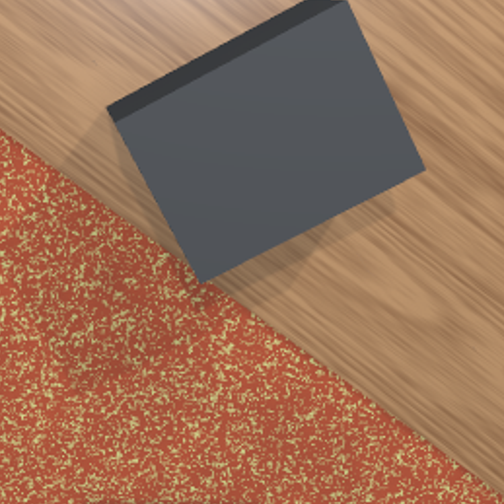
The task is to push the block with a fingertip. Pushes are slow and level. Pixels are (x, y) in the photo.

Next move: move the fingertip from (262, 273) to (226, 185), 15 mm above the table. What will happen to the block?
It slides, and turns clockwise by about 20° (seen from above).
